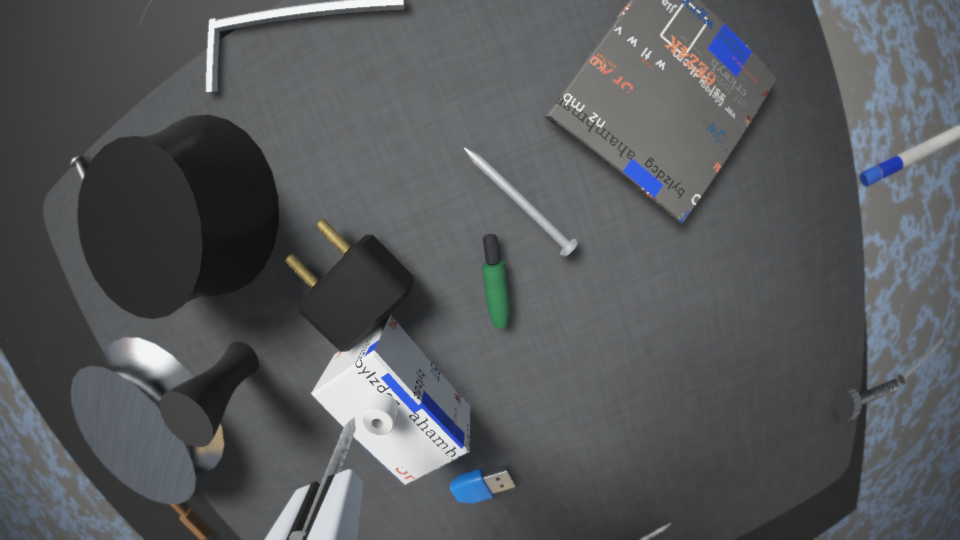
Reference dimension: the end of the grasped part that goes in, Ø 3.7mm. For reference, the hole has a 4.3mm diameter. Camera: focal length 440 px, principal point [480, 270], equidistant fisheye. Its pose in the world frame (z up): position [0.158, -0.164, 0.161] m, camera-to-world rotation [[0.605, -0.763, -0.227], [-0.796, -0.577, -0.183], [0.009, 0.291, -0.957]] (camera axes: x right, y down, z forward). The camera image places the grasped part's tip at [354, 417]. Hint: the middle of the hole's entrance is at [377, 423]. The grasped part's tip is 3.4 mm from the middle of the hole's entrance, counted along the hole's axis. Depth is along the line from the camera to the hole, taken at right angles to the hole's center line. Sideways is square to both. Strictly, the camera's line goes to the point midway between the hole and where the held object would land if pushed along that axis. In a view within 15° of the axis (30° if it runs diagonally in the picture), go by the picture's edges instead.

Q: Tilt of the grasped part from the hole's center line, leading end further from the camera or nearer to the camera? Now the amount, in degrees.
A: 0°
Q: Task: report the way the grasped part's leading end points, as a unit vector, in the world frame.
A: [0.00, 0.00, -1.00]
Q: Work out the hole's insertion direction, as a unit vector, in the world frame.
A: [0.00, 0.00, -1.00]
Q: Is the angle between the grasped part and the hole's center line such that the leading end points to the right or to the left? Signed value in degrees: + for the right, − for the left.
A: 0
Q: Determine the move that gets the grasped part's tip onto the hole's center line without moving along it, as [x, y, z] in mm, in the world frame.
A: [0.5, -8.0, 0.0]
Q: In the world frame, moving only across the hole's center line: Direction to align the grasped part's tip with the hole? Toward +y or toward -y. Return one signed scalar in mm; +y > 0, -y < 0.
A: -8
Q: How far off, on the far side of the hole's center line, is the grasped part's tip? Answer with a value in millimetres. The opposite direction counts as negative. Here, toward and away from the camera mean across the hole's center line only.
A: -2
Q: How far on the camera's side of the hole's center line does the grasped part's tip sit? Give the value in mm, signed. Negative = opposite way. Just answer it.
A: 2
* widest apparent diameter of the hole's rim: 13 px
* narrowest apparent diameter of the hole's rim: 10 px
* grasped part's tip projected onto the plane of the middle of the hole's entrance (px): [356, 411]
